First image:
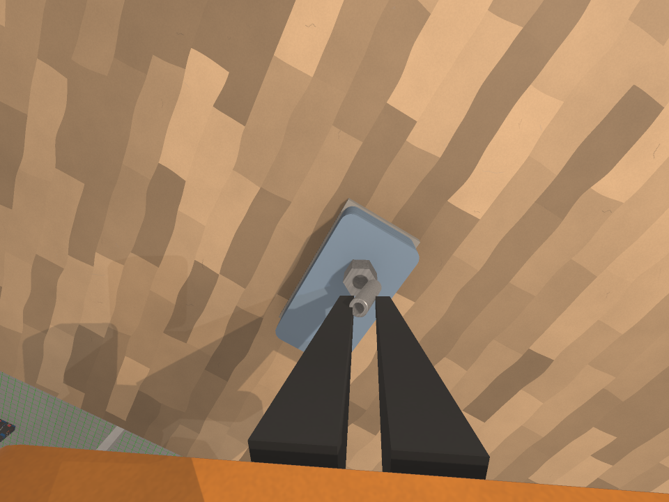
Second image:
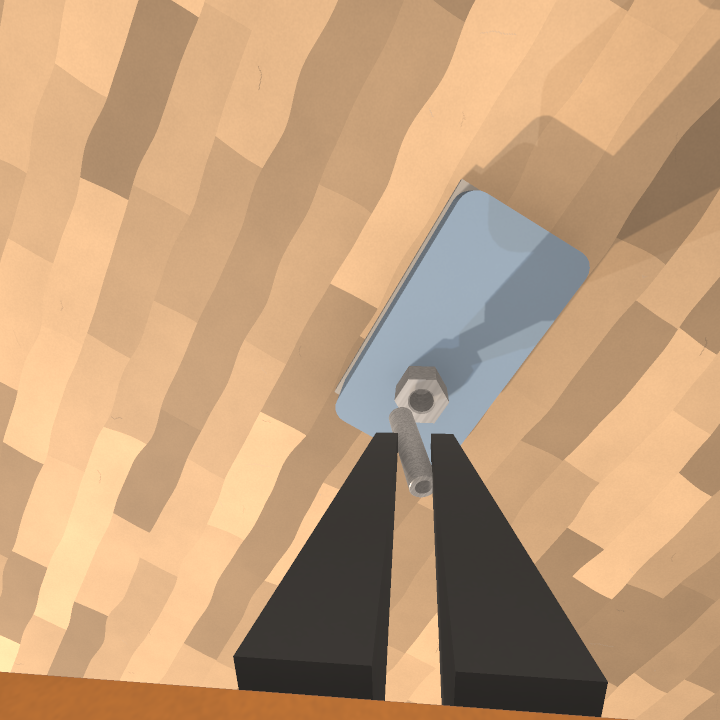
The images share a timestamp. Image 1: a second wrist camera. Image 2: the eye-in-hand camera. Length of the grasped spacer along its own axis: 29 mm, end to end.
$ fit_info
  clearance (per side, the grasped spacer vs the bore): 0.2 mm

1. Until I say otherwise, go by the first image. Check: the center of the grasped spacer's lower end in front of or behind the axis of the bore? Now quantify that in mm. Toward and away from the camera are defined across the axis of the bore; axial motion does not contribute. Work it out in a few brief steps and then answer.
The first image: tip at (373, 287), bore at (360, 282)
The second image: tip at (400, 417), bore at (421, 401)
Let g be the gap along the axis, d the offset away from the first image's camera, and s the offset to the right in the first image
s ≈ 6.3 mm
In the first image it looks 1.7 mm out along the axis: 0.43 g + 0.9 d - 0.04 s = 1.7
In the second image it looks 4.5 mm out along the axis: 0.41 g - 0.91 d - 0.02 s = 4.5
Solving: g = 7.8 mm, d = -1.6 mm
Answer: In front, 1.6 mm
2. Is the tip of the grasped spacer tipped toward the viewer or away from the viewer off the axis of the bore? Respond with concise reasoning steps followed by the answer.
Tip at (373, 287)
20 mm back along its center line: (363, 300)
If it were straight, that would be at (374, 309)
The difference has a component of 7.9 px toward the viewer
At about 2.22 px/mm, that's 7.9 / 2.22 = 3.6 mm
Its back end leans asin(3.6 / 20) = 10° that way, so its tip points away from the viewer
Answer: Away
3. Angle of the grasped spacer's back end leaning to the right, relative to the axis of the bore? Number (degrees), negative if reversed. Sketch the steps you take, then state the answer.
Tip at (373, 287)
20 mm back along its center line: (363, 300)
If it were straight, that would be at (374, 309)
The difference has a component of 11.0 px to the left
At about 2.53 px/mm, that's 11.0 / 2.53 = 4.3 mm
Its back end leans asin(4.3 / 20) = 12° that way, so its tip points to the right
Answer: -12
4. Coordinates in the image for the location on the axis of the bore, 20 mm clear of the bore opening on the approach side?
(359, 303)
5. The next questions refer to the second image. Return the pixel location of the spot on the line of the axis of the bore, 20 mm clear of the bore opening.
(422, 431)
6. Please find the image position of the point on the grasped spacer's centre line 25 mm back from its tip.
(419, 475)
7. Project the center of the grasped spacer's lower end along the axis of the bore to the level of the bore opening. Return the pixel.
(401, 406)
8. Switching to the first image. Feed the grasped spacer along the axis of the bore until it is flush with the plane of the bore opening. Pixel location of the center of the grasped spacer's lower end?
(373, 279)
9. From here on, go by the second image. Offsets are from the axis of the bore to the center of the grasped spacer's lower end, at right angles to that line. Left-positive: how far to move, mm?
-6.3 mm
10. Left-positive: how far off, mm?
6.3 mm
